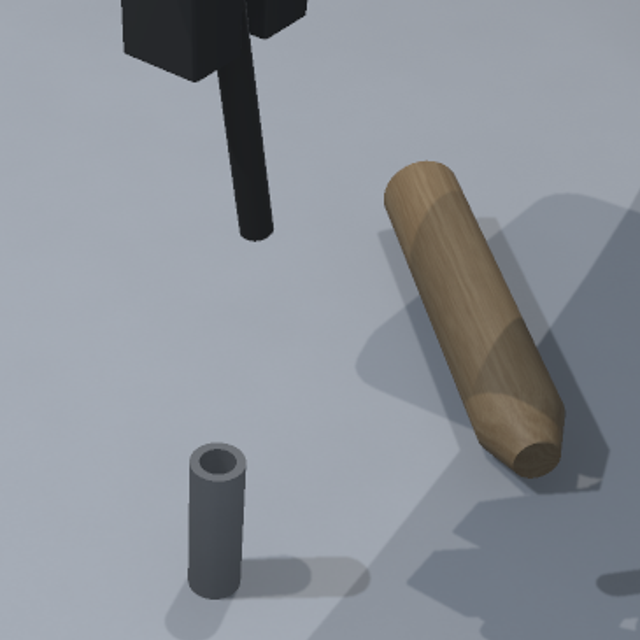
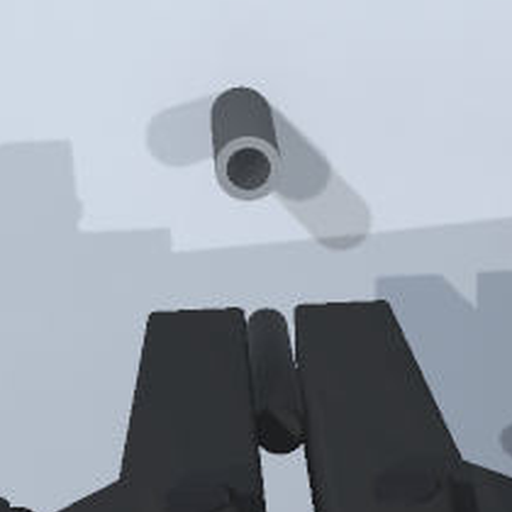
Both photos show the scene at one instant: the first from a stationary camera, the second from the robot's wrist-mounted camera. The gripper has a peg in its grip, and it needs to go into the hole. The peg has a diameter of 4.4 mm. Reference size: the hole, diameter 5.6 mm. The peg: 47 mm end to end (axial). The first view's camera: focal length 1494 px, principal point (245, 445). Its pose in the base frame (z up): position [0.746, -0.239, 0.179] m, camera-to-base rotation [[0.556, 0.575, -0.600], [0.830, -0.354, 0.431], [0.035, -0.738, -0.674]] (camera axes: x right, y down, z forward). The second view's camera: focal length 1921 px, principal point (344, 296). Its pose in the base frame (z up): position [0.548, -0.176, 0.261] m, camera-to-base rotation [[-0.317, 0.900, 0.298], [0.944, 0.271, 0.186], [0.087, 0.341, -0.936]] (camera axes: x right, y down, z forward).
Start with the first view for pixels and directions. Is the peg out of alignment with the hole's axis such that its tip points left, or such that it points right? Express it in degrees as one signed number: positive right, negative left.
9
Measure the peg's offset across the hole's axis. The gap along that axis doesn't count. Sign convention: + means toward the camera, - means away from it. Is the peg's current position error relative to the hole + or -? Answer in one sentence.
The error is +.
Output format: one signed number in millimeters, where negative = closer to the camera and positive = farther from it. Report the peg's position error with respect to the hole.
-2.9
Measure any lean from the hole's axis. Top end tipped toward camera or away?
away
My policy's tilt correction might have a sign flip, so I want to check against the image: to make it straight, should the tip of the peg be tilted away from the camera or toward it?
The tip should be tilted away from the camera.
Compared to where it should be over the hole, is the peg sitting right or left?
right
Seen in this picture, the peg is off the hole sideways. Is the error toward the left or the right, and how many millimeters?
Toward the right, 4.2 mm
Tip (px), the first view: (257, 234)
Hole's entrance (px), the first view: (217, 461)
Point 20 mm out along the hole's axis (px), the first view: (221, 358)
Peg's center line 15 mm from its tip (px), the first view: (243, 128)
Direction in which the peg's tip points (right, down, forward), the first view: [0.12, 0.79, 0.60]
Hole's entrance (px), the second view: (248, 168)
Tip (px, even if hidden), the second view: (266, 327)
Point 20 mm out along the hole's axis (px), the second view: (255, 216)
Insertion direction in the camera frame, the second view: [-0.09, -0.34, 0.94]
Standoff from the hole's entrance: 43.1 mm
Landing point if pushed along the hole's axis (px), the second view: (250, 207)
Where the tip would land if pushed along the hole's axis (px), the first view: (245, 476)
